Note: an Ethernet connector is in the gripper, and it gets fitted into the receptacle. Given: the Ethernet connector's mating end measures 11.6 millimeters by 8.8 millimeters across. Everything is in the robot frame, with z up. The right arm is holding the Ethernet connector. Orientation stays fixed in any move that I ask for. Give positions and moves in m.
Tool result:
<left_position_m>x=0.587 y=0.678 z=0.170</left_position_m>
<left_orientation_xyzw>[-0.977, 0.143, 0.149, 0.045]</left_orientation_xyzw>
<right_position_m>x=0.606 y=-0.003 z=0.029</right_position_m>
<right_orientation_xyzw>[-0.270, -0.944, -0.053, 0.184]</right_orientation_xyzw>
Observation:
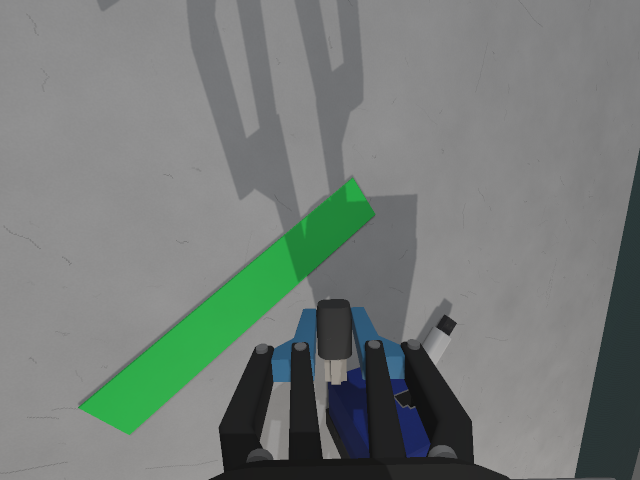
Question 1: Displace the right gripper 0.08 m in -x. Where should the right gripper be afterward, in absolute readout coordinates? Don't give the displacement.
x=0.526 y=-0.003 z=0.029
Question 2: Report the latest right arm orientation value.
[-0.270, -0.944, -0.053, 0.184]
